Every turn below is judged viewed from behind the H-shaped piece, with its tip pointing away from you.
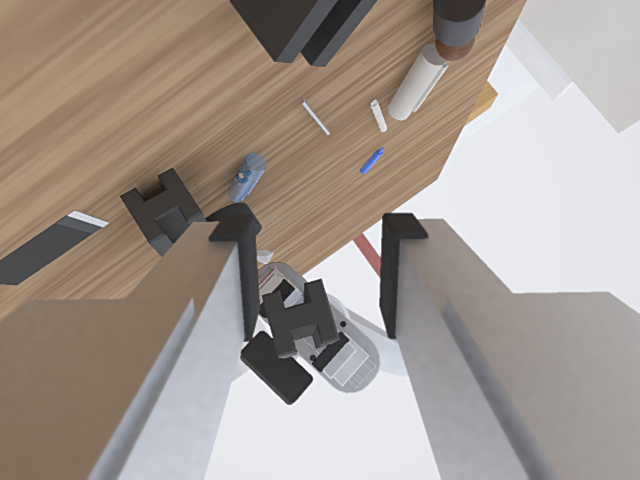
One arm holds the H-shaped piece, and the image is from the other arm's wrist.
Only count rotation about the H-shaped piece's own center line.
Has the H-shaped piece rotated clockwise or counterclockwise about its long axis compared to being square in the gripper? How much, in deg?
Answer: 31 deg counterclockwise
